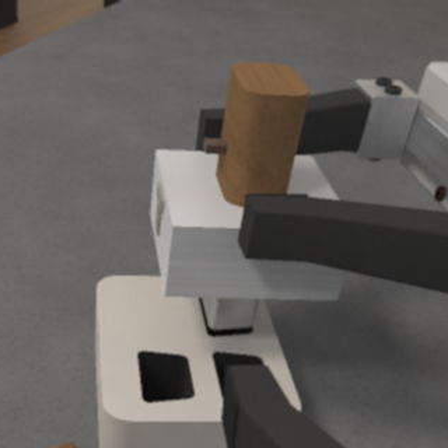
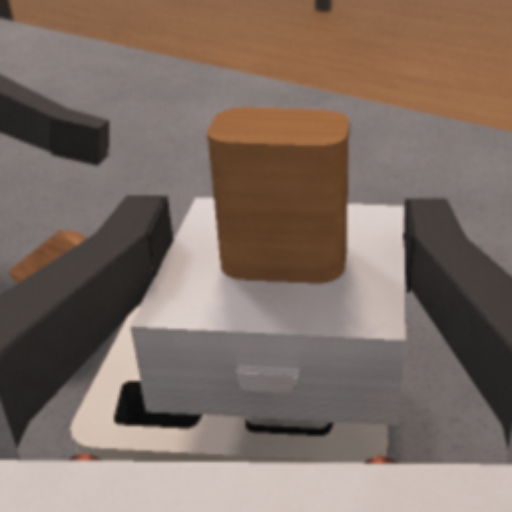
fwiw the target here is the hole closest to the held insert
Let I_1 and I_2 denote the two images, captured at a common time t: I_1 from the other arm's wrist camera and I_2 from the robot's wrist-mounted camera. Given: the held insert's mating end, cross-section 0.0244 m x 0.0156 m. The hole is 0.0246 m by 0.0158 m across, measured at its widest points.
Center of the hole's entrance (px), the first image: (225, 315)
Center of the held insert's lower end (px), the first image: (226, 309)
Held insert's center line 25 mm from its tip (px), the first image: (239, 241)
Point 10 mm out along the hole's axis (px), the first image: (230, 289)
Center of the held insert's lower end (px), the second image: (290, 403)
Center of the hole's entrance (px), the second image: (291, 410)
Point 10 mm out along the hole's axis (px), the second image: (289, 380)
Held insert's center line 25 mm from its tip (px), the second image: (287, 323)
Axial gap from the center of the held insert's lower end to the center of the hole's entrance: 2.3 mm
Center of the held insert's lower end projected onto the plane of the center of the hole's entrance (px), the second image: (291, 410)
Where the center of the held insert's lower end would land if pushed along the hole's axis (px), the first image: (225, 315)
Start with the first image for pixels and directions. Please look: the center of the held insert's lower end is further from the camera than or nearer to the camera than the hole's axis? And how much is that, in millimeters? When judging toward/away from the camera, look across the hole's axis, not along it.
0.0 mm
